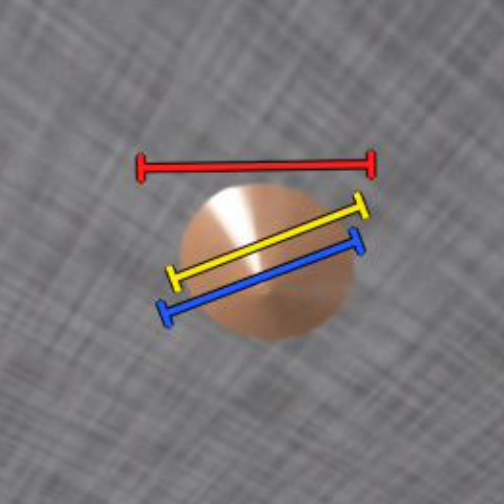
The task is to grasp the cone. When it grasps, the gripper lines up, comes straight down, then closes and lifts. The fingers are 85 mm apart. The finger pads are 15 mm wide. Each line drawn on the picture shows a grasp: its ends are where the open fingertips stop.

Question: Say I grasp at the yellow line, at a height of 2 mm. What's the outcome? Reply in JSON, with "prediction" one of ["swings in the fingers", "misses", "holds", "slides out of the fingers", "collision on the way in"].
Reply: {"prediction": "slides out of the fingers"}
